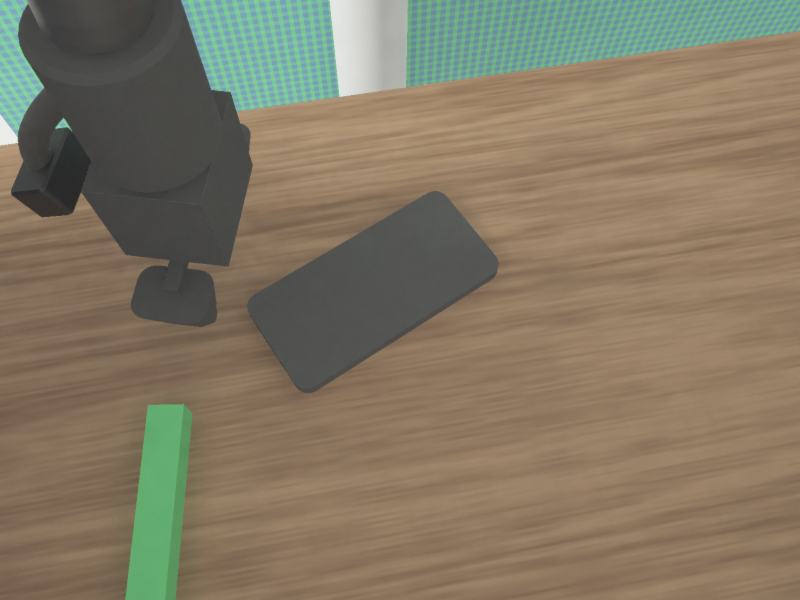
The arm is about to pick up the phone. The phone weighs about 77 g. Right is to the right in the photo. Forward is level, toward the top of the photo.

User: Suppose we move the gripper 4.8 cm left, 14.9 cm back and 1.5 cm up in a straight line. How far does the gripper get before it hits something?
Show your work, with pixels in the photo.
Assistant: Path of the gripper's tip: (217, 265) to (92, 502)
Height above the table: 1.2 cm to 2.7 cm
After 5.5 cm, a finger hits the bar at (170, 404).
Answer: About 5.5 cm
